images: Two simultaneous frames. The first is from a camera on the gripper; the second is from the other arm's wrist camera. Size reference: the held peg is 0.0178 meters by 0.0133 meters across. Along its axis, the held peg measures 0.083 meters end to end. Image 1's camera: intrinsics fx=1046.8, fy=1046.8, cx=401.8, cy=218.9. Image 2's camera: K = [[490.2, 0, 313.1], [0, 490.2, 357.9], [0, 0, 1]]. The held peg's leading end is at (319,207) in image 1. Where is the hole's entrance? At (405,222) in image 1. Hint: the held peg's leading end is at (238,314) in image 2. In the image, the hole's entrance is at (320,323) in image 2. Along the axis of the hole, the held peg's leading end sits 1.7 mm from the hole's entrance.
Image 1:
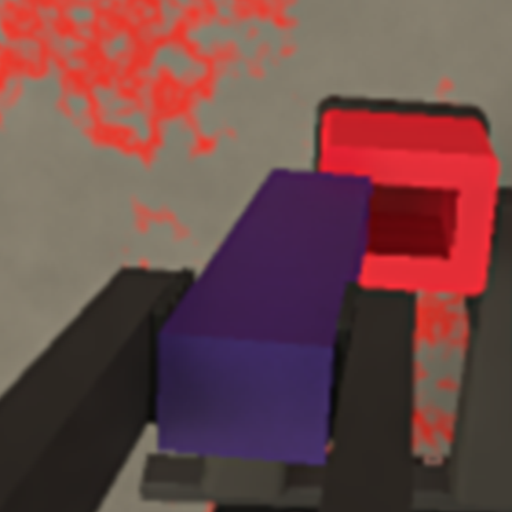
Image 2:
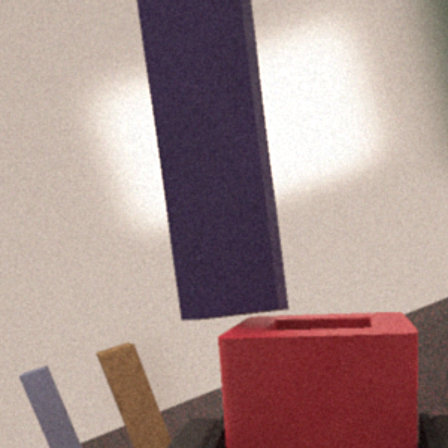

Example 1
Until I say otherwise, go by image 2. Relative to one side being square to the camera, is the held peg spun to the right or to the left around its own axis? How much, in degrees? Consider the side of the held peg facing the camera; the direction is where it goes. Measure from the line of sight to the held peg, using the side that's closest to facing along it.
Left, 13 degrees
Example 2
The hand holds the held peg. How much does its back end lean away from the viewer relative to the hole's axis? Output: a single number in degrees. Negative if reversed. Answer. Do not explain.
8
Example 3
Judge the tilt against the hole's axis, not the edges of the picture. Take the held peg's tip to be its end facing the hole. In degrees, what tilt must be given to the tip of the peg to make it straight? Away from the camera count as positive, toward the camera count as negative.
+8°
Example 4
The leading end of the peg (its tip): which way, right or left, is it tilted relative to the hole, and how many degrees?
Right, 4°
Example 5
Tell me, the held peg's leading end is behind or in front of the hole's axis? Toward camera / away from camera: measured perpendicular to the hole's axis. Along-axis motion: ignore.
Behind
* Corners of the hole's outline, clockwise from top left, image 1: (358,183), (459,189), (451,259), (352,254)
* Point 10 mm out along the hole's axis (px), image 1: (409,243)
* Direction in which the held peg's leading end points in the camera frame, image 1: [0.02, -0.25, 0.97]
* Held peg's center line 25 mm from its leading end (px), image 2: (221,181)
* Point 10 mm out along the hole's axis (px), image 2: (318,268)
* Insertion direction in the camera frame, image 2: [0.04, 0.98, 0.21]
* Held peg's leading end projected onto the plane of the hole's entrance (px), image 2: (239,323)
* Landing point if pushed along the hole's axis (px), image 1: (320,204)
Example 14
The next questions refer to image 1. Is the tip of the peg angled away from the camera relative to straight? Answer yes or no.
yes
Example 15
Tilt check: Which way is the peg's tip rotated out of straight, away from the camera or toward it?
The tip is rotated 8° away from the camera.
